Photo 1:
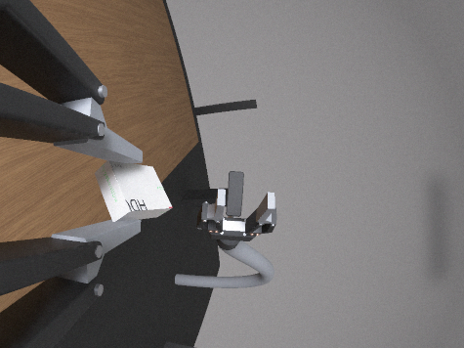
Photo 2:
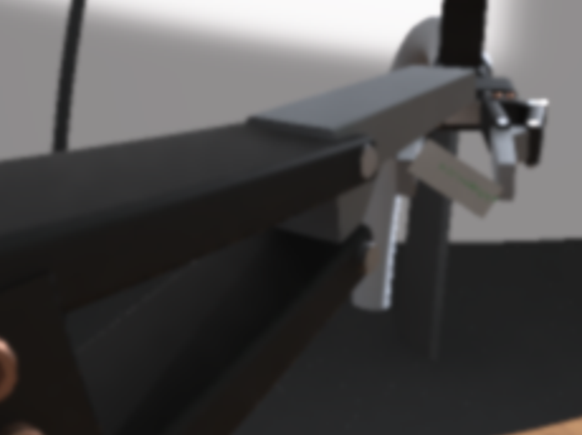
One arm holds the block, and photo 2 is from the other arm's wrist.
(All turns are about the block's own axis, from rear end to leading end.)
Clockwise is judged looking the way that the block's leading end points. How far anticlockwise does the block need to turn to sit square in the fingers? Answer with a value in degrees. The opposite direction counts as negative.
-31
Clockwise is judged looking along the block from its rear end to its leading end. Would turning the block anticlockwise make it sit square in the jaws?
no
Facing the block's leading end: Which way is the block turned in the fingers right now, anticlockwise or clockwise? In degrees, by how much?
clockwise, 31°
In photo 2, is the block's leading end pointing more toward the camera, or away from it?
toward
